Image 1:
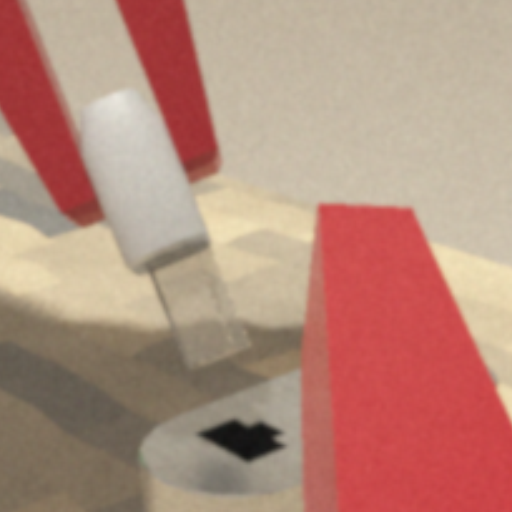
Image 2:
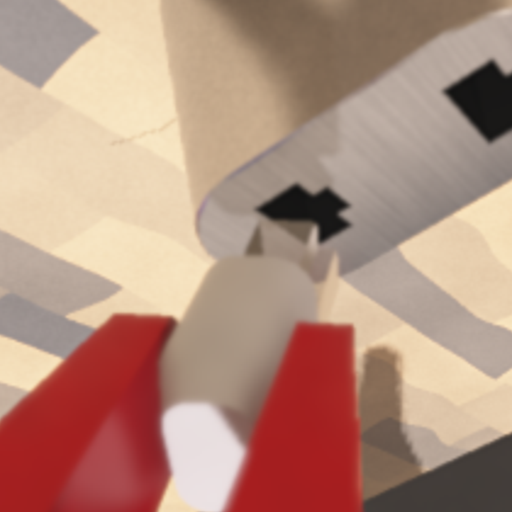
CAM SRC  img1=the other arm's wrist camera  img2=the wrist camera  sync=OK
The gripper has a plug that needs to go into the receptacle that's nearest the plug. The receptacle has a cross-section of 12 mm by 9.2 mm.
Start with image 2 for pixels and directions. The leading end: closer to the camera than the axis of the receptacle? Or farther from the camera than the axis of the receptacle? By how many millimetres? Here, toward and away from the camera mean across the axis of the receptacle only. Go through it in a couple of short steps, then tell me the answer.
Image 2: leading end at (292, 265), receptacle at (305, 217)
Image 1: leading end at (212, 360), receptacle at (240, 440)
Let g be the gap along the axis, d the offset away from image 2's camera, and s the offset to the right in image 2
s ≈ -2.7 mm
In image 2 it looks 5.2 mm out along the axis: 0.78 g + 0.63 d + 0.01 s = 5.2
In image 1 it looks 11.0 mm out along the axis: 0.89 g - 0.45 d + 0.04 s = 11.0
Solving: g = 10.3 mm, d = -4.4 mm
Answer: Closer, 4.4 mm
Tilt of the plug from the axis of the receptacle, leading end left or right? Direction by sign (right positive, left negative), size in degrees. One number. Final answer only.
16
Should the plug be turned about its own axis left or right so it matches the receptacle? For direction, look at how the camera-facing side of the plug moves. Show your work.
Across its leading end, its midline runs from (256, 263) to (328, 266)
Matched to the receptacle, that would run from (264, 281) to (321, 248)
So it's rolled about 34° right
Answer: Left
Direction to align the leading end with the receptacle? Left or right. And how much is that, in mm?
Right, 2.7 mm
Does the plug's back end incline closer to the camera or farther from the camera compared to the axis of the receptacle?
Closer
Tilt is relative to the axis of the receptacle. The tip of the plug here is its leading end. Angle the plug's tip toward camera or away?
toward
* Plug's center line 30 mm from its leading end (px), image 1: (130, 155)
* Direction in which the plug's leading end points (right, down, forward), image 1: [0.37, 0.93, -0.03]
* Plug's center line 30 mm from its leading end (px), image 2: (233, 413)
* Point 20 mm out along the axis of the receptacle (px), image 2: (333, 347)
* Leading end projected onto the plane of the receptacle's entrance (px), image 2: (278, 198)
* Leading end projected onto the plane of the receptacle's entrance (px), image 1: (217, 427)
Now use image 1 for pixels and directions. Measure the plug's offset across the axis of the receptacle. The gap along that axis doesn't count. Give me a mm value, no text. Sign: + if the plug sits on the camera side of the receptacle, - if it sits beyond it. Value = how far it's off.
-4.2
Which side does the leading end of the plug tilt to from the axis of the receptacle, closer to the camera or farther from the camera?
Closer
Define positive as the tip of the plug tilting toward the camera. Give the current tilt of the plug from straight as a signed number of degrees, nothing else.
26
